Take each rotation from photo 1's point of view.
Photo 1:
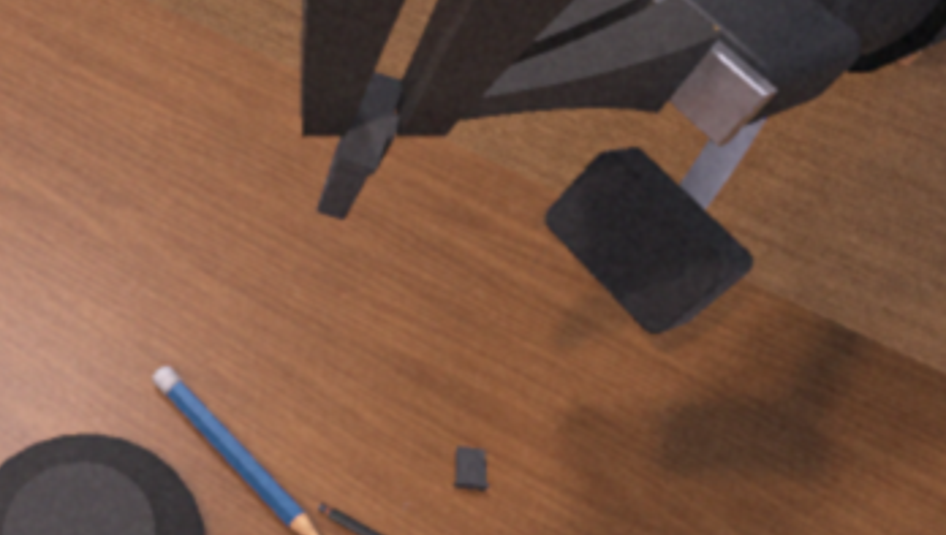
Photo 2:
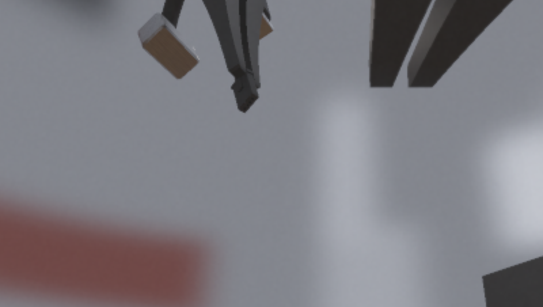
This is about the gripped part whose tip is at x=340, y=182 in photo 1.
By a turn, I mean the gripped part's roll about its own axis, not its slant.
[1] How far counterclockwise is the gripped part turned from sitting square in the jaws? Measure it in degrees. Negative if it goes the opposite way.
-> -18
